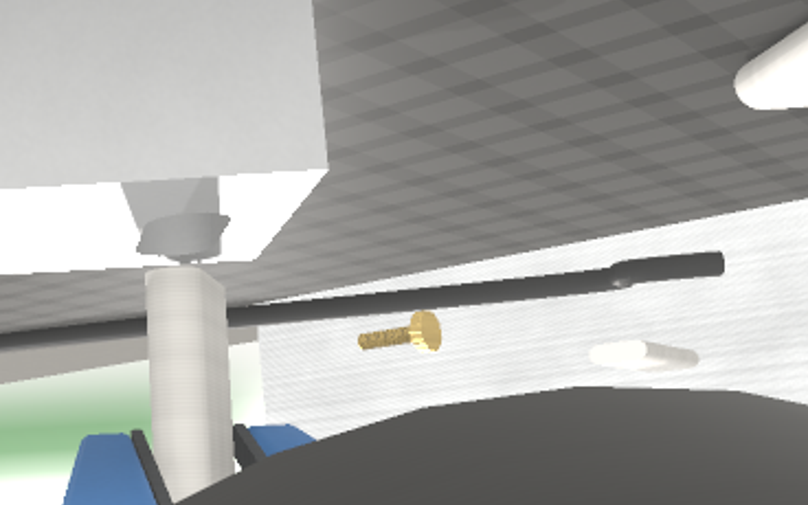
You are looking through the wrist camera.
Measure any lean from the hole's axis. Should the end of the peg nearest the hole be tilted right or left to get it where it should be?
left
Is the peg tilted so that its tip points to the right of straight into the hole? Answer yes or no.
yes
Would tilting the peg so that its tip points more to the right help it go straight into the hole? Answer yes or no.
no
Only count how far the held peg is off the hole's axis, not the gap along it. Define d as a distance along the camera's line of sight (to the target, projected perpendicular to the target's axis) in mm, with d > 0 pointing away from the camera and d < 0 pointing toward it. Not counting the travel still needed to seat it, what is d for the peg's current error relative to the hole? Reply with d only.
12.9
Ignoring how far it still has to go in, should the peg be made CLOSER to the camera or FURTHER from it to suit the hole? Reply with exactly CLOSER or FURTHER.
CLOSER
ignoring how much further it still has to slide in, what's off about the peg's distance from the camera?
it's too far
